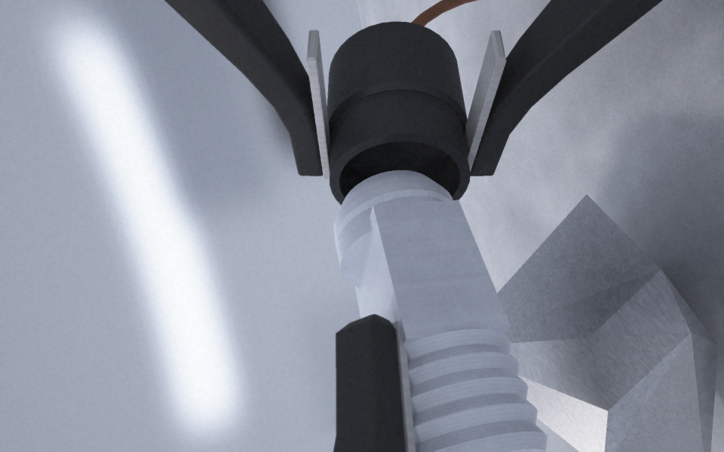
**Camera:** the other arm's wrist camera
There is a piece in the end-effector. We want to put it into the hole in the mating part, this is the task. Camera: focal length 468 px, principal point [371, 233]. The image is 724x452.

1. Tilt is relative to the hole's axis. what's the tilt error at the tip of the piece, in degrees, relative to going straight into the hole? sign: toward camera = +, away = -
-3.0°
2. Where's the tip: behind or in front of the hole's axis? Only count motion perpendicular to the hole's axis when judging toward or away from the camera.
behind
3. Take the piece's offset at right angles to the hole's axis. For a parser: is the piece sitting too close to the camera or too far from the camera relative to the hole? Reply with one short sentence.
It is too far from the camera.
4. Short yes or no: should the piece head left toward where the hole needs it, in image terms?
No
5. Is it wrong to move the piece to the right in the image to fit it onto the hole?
No
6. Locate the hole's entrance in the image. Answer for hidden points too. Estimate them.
[399, 183]
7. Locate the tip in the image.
[389, 205]
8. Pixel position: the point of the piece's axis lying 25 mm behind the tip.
[414, 292]
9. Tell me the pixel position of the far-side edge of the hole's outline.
[400, 217]
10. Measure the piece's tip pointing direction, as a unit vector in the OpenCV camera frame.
[-0.19, -0.79, 0.58]
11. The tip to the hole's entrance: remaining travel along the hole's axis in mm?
5.0 mm
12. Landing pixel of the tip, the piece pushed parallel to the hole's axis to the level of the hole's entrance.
[389, 189]
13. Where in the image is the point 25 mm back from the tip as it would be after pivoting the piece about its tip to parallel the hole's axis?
[394, 297]
